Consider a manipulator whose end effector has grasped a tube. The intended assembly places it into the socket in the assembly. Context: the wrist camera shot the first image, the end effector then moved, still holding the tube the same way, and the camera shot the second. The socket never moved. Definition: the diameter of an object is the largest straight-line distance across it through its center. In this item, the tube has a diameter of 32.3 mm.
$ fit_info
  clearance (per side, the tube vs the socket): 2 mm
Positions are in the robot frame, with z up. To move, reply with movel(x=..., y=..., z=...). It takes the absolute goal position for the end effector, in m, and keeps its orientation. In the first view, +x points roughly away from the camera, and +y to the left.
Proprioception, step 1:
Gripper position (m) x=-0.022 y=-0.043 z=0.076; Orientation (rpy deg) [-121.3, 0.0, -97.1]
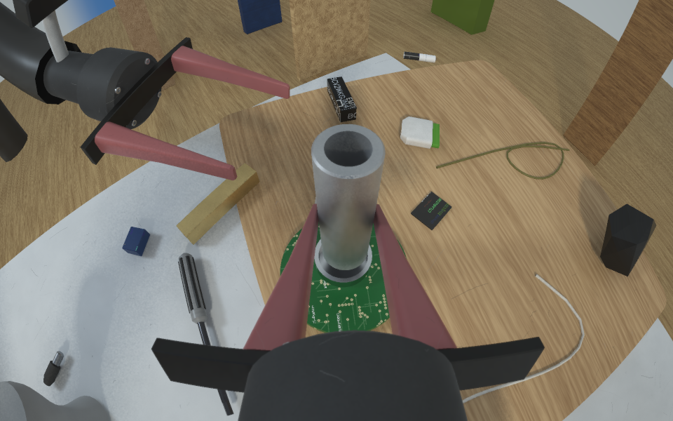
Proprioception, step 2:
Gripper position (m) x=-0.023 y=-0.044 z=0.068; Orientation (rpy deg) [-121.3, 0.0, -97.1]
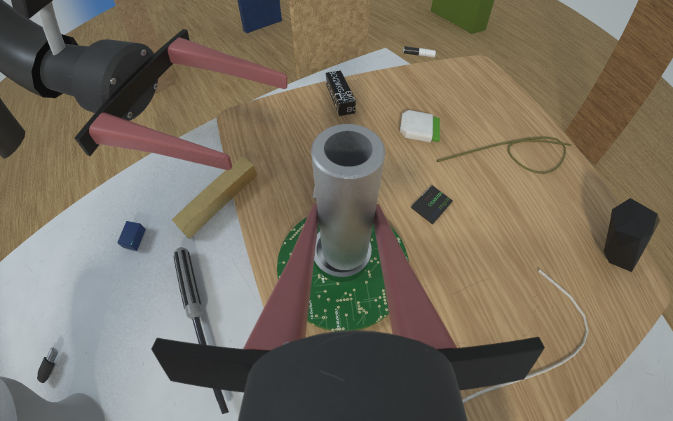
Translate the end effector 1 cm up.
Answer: movel(x=-0.023, y=-0.044, z=0.078)

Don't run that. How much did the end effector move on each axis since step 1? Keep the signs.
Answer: x=-0.001 y=-0.001 z=-0.008
